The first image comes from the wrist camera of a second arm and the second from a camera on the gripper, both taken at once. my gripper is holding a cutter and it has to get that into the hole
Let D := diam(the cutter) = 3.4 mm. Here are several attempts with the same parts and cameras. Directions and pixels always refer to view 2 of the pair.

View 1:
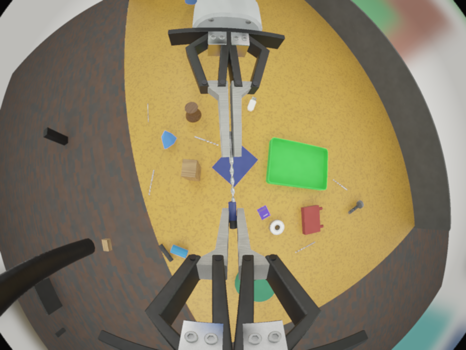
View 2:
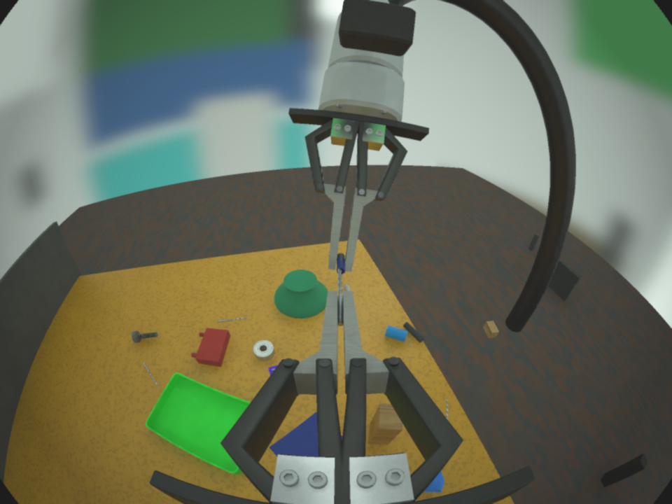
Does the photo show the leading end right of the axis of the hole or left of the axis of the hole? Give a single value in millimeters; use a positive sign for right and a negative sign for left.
-0.8
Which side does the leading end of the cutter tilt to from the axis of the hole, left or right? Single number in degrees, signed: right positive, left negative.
0
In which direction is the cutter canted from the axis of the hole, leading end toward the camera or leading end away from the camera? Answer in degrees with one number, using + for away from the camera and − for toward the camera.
0
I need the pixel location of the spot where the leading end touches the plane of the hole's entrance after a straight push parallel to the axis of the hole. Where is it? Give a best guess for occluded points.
(339, 269)
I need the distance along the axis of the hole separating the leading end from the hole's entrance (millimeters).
0.2 mm

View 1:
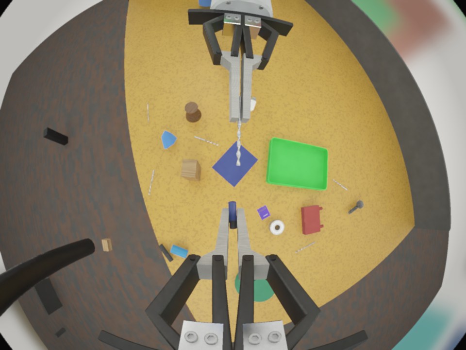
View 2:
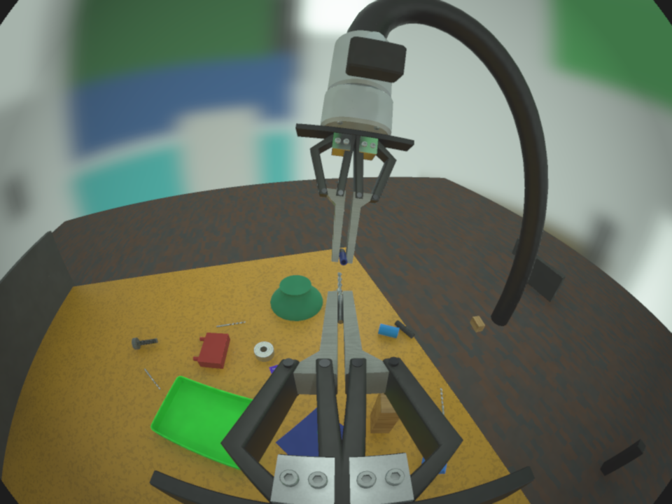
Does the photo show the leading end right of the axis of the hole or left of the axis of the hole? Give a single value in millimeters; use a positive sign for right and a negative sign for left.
-4.9
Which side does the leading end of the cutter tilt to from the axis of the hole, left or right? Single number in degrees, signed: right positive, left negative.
4
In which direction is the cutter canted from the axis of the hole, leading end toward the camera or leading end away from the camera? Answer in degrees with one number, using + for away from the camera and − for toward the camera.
2
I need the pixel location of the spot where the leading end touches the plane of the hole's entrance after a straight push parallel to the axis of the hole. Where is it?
(337, 256)
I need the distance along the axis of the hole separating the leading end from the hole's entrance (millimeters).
31.0 mm

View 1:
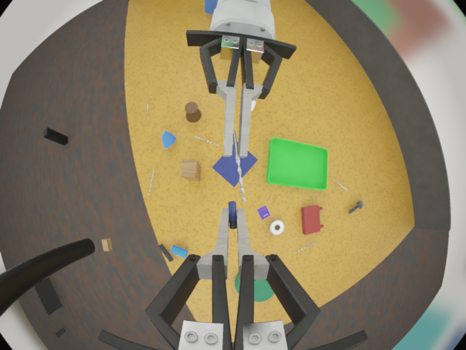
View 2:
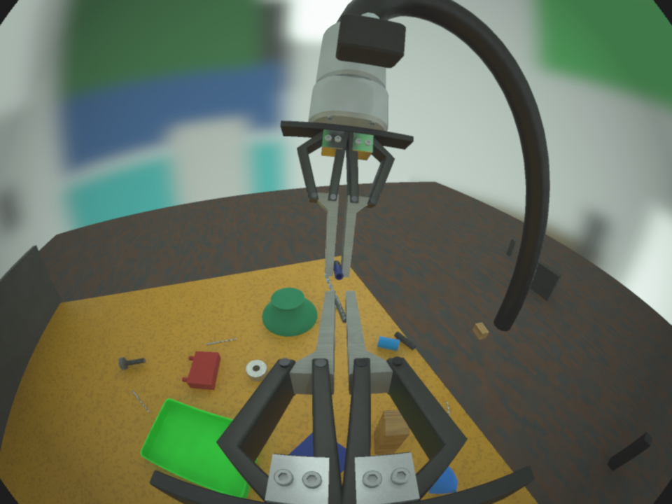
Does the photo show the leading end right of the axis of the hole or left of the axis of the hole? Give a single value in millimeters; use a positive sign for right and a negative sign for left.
-9.6
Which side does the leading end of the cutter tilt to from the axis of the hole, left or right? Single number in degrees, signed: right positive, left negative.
-6
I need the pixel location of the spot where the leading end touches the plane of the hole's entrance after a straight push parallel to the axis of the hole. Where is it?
(326, 274)
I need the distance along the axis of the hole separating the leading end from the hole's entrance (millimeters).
0.3 mm

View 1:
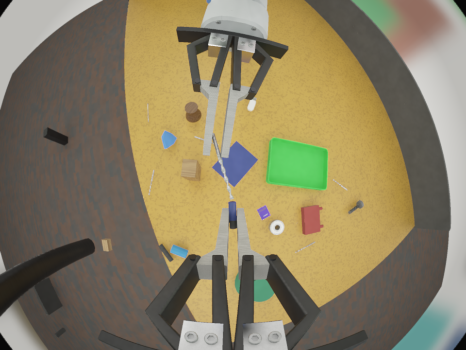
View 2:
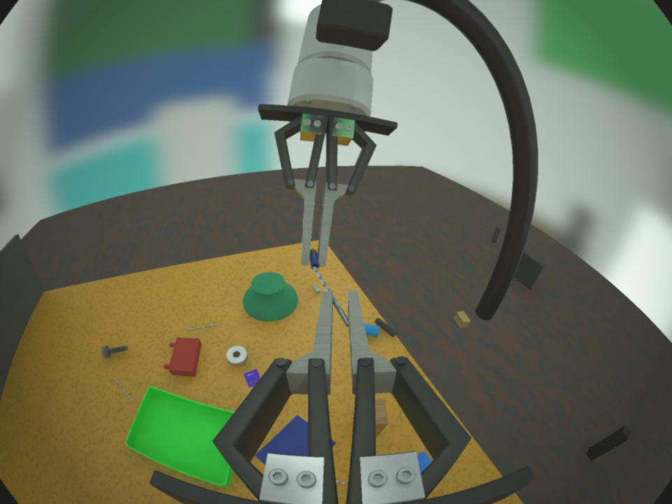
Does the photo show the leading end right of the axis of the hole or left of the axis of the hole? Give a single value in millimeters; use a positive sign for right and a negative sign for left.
0.0
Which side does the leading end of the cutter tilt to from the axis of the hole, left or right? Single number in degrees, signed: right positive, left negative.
-13
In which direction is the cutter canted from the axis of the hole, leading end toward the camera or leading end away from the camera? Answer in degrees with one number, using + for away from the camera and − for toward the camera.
-8
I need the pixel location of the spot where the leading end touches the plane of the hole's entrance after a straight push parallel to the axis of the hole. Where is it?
(315, 266)
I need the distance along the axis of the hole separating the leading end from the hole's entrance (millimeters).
2.3 mm

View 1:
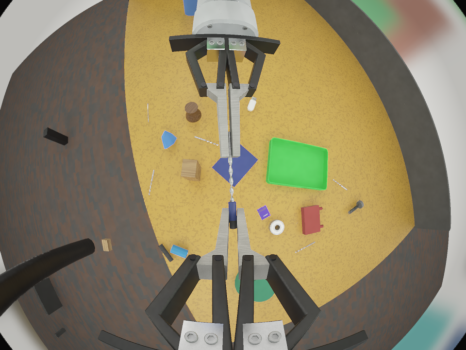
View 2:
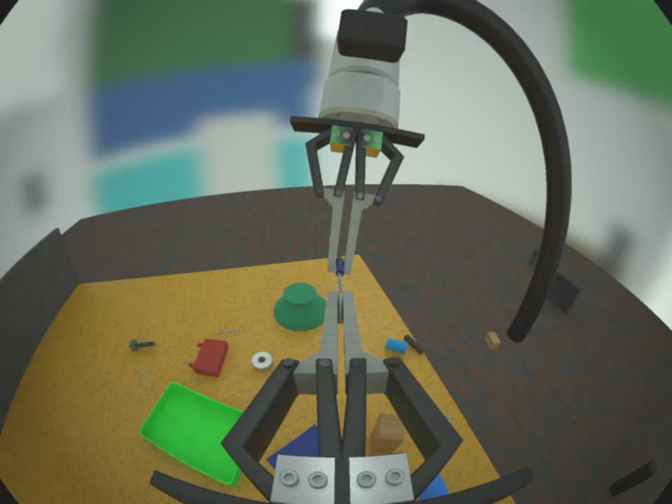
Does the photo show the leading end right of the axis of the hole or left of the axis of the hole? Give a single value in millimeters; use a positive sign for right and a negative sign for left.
0.0
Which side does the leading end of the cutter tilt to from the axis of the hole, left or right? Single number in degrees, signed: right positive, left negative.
0
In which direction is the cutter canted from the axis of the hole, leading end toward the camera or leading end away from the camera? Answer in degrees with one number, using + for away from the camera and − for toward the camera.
0
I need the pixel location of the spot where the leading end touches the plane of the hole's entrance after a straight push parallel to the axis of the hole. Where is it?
(339, 273)
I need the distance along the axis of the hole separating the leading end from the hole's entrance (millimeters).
0.1 mm

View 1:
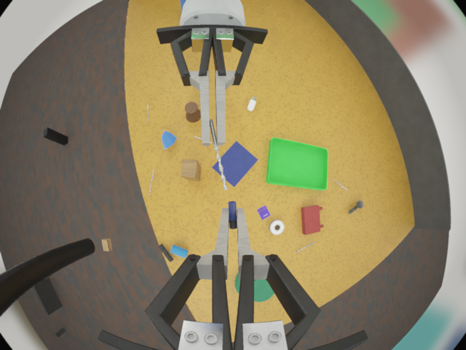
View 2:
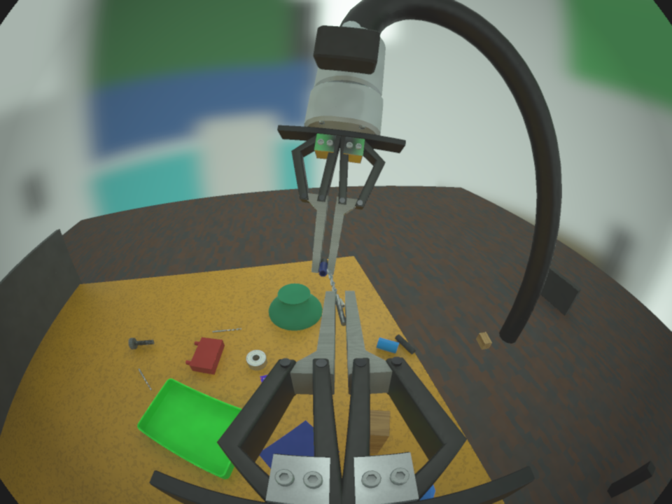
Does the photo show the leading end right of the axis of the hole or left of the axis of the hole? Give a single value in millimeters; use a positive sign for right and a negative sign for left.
4.6
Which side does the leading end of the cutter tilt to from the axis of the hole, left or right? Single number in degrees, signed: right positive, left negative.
-10
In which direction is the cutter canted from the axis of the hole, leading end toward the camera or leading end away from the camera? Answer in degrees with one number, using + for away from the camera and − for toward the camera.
-4
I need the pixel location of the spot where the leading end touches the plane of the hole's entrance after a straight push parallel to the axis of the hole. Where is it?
(329, 263)
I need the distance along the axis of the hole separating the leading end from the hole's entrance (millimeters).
11.7 mm
